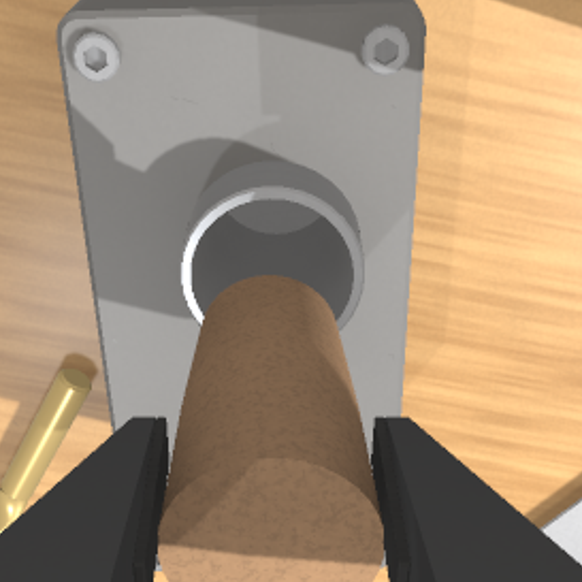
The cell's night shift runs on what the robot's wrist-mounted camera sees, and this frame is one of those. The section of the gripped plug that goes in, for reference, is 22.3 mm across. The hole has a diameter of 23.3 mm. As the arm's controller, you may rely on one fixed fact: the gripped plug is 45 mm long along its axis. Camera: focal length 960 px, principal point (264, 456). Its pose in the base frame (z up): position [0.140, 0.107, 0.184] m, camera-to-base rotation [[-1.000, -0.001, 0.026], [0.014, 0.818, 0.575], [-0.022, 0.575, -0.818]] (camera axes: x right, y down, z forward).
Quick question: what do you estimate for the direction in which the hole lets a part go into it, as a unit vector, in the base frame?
[0.00, 0.00, -1.00]

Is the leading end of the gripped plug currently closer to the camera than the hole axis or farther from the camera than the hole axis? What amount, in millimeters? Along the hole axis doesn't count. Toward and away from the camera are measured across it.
farther, 6.8 mm

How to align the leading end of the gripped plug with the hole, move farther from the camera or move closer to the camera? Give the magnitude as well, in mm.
closer, 6.8 mm

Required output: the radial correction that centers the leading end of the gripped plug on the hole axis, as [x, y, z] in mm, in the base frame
[-0.4, -6.8, 0.0]

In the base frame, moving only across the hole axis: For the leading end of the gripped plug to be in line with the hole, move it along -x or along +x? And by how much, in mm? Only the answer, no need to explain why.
-x, 0.4 mm

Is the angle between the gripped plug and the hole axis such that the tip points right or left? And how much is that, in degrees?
left, 1.3°

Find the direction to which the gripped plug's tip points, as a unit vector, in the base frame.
[0.02, -0.02, -1.00]
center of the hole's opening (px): (271, 278)
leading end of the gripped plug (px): (269, 338)
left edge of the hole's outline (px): (190, 275)
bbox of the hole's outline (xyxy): [190, 199, 353, 349]
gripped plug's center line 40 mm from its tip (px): (270, 518)
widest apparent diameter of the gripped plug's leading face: 137 px
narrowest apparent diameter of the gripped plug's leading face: 120 px
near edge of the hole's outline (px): (274, 199)
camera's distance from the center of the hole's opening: 13.9 cm
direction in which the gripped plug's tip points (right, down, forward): [0.00, -0.59, 0.81]
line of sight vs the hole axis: 24.6°
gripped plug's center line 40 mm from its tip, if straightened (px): (262, 514)
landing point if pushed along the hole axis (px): (269, 321)
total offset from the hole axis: 6.8 mm
